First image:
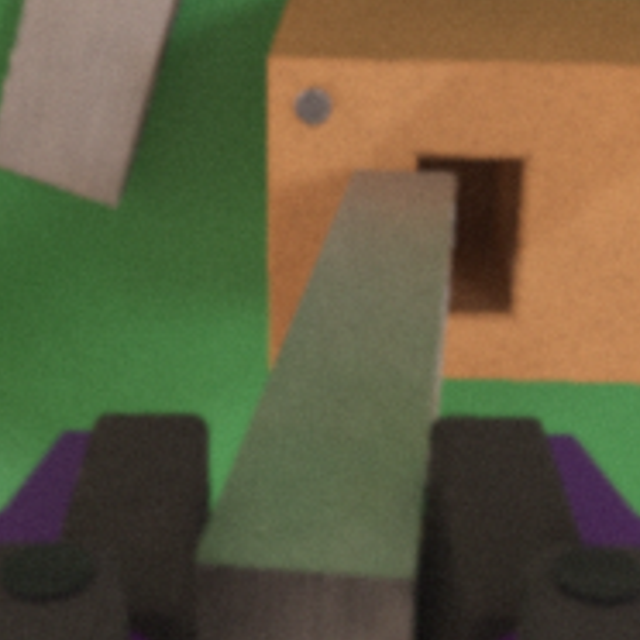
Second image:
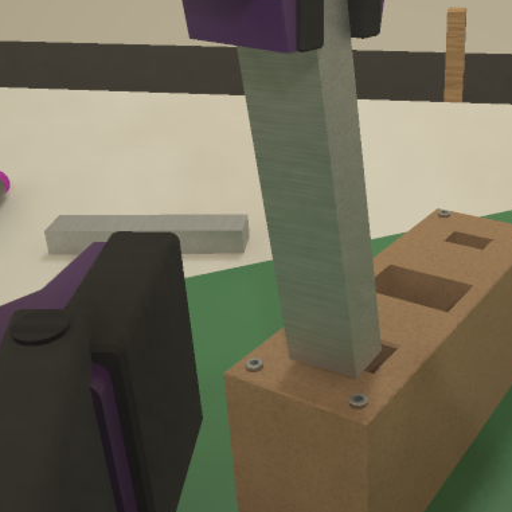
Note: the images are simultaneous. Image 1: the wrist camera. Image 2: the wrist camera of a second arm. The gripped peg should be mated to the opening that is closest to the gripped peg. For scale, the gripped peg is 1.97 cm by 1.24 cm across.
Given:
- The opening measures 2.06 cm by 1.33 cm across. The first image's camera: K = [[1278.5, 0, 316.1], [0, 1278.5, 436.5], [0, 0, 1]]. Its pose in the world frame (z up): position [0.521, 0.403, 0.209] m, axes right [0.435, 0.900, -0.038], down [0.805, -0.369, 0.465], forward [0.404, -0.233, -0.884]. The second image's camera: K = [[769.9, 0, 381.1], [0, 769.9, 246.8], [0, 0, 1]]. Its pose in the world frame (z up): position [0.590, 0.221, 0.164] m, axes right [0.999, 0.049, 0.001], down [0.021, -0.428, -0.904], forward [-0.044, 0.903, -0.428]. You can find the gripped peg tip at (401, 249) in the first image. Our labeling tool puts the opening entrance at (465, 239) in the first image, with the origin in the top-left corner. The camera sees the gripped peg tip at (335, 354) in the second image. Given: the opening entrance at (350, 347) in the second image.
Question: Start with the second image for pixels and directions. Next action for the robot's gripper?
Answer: Tilt the gripped peg's rear end 5° to the right and 3° away from the viewer, pivoting on its tip. Move the gripped peg 3.9 mm to the right and 7.2 mm away from the viewer. Then slide it straight in.
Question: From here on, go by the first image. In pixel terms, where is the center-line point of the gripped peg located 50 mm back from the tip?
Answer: (366, 410)
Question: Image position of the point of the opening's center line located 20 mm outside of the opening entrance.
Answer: (477, 297)
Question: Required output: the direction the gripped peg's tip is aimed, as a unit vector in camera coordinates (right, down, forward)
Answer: [0.12, -0.42, 0.90]
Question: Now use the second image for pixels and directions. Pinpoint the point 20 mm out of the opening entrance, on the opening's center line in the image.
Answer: (349, 280)
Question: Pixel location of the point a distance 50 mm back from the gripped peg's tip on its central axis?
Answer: (311, 171)
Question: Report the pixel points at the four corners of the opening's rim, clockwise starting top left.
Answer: (303, 349), (331, 326), (397, 346), (372, 371)
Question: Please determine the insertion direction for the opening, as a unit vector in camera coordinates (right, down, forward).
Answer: [0.00, 0.90, 0.43]
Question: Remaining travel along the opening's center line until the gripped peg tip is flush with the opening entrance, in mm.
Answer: 2.7 mm
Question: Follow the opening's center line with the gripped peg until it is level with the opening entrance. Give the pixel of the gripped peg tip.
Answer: (335, 363)
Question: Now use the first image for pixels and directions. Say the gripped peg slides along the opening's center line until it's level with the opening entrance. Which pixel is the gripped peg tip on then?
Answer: (401, 242)
